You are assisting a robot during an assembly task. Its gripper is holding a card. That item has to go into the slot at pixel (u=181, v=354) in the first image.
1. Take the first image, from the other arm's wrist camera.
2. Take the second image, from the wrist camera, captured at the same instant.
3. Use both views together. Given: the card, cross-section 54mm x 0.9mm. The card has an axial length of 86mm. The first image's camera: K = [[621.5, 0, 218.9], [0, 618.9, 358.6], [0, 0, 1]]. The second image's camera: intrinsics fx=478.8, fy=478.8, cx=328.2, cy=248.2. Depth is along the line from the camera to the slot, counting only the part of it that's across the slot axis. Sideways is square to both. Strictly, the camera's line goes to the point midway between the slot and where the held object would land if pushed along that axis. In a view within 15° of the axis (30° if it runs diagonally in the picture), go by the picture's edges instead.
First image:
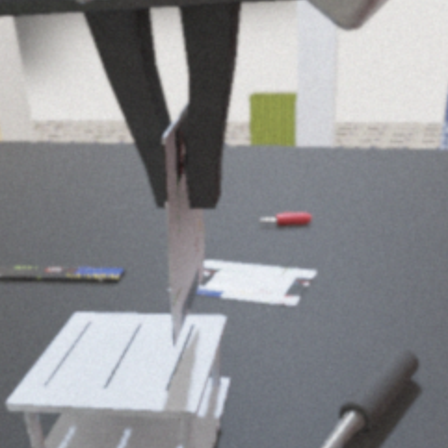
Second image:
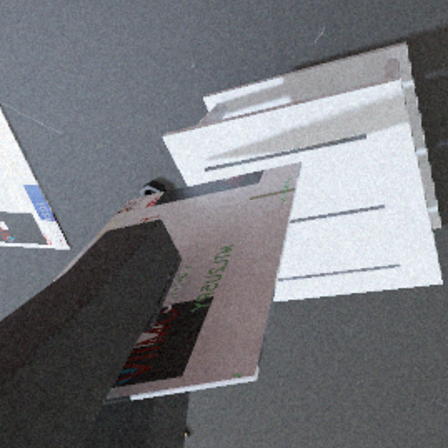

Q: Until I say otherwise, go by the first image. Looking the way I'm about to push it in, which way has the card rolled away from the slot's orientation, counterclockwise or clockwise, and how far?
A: Clockwise, 3°.
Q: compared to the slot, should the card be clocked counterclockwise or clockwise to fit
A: counterclockwise
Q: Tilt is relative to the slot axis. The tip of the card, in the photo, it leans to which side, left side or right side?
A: left
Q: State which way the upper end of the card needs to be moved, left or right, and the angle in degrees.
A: Left, 3 degrees
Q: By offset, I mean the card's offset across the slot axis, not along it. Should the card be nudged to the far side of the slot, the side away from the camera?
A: No
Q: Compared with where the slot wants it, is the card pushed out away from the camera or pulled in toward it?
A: Pushed out
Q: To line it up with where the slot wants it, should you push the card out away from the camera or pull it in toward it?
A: Pull in
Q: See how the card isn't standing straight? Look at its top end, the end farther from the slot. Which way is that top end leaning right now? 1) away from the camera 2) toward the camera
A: 2
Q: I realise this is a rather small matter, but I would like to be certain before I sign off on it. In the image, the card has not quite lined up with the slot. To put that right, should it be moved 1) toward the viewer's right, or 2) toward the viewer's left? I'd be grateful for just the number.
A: 2
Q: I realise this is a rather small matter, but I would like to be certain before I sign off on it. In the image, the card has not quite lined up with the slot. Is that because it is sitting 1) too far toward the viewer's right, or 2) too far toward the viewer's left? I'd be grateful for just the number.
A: 1
